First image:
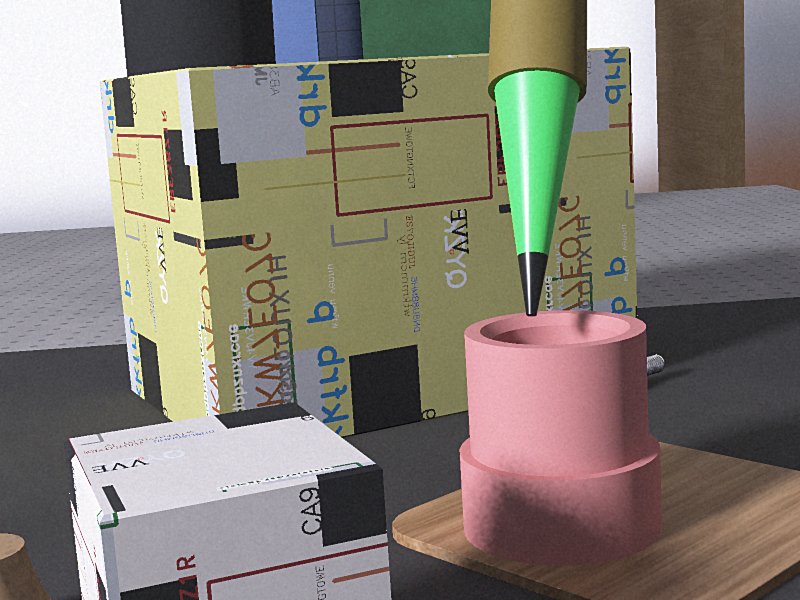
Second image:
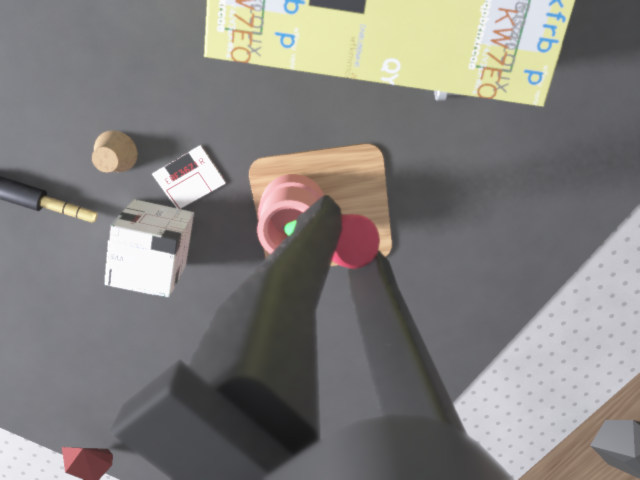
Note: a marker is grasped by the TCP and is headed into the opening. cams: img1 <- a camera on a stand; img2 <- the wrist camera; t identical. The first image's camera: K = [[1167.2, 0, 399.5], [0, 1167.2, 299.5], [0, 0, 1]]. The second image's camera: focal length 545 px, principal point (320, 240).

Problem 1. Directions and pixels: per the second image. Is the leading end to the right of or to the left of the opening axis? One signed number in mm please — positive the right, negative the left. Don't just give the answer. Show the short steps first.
Leading end at (284, 227), opening at (289, 231)
Gap along the axis ≈ 2.4 mm
Pushed straight in, it lands at (284, 225)
Its miss has a component of 6.3 px to the left
Scale that way ≈ 2.02 px/mm
Offset = 6.3 / 2.02 = 3.1 mm
=> -3.1
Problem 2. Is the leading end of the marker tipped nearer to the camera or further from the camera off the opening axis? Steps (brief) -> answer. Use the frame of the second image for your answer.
Leading end at (284, 227)
50 mm back along its center line: (319, 234)
If it were straight, that would be at (276, 274)
The difference has a component of 39.8 px nearer to the camera
At about 2.23 px/mm, that's 39.8 / 2.23 = 17.8 mm
Its tail end leans asin(17.8 / 50) = 21° that way, so its leading end points further from the camera
=> Further
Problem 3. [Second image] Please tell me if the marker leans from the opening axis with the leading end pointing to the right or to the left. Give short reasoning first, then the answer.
Leading end at (284, 227)
50 mm back along its center line: (319, 234)
If it were straight, that would be at (276, 274)
The difference has a component of 37.0 px to the right
At about 2.46 px/mm, that's 37.0 / 2.46 = 15.0 mm
Its tail end leans asin(15.0 / 50) = 17° that way, so its leading end points to the left
=> Left
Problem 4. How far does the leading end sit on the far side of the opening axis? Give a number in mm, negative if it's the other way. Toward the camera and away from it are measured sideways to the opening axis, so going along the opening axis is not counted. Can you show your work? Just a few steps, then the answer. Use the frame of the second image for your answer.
The second image: leading end at (284, 227), opening at (289, 231)
The first image: leading end at (531, 315), opening at (554, 328)
Let g be the gap along the axis, d the offset away from the second image's camera, and s the offset to the right in the second image
s ≈ -3.1 mm
In the second image it looks -1.4 mm out along the axis: 0.39 g + 0.92 d + 0.01 s = -1.4
In the first image it looks 2.4 mm out along the axis: 0.98 g - 0.18 d + 0.12 s = 2.4
Solving: g = 2.4 mm, d = -2.5 mm
=> -2.5
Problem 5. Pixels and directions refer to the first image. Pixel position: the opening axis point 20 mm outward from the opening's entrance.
(550, 217)
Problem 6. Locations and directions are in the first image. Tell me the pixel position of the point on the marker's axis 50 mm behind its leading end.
(537, 64)
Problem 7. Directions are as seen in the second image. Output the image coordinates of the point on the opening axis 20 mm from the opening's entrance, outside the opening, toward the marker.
(287, 247)
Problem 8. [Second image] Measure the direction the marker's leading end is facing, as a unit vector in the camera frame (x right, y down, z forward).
[-0.35, -0.08, 0.93]
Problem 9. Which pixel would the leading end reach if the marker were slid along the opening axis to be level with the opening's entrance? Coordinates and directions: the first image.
(532, 328)
